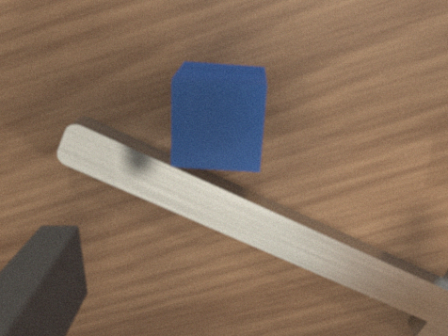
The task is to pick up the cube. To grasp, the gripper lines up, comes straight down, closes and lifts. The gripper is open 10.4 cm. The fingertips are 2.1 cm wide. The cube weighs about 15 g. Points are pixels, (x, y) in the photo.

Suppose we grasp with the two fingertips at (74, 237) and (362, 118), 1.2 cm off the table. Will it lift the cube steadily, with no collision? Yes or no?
No
